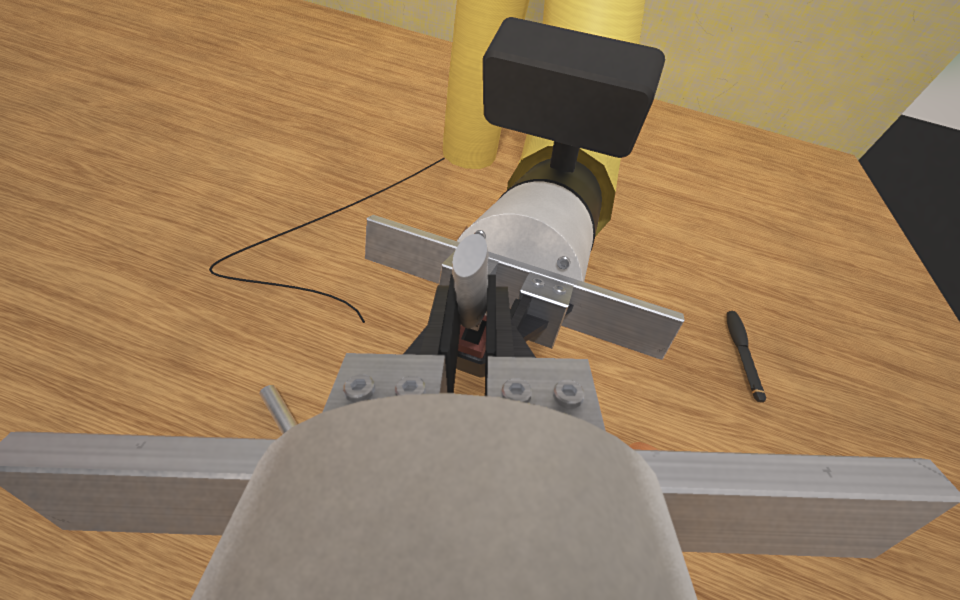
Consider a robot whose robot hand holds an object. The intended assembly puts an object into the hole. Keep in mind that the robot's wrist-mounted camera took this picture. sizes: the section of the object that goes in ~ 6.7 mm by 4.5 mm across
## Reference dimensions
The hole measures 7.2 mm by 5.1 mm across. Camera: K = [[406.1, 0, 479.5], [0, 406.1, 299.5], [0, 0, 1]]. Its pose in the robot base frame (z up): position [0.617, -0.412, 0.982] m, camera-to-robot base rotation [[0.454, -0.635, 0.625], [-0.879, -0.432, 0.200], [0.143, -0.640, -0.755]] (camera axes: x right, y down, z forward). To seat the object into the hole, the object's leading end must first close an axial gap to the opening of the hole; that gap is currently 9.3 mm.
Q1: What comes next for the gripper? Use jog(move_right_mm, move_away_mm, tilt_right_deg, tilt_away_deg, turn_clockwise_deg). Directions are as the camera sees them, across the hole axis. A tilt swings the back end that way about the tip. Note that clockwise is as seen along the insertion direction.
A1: jog(-0.1, -0.1, 0, 0, 0)
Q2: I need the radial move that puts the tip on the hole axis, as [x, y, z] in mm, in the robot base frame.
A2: [-0.1, 0.1, 0.0]
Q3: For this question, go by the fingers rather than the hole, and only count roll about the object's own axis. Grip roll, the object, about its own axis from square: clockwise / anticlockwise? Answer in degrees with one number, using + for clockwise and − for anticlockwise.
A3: 18
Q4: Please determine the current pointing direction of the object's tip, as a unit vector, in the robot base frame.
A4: [0.31, 0.00, -0.95]
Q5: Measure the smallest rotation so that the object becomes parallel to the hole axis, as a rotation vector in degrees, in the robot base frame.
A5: [0, 0, 0]
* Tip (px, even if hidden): [473, 317]
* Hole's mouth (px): [474, 330]
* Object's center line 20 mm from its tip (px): [471, 281]
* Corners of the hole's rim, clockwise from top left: [470, 315], [487, 321], [478, 345], [460, 339]
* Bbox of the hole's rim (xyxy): [460, 315, 487, 345]
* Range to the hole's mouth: 11.1 cm
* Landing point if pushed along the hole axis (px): [474, 329]
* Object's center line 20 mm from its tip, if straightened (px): [471, 282]
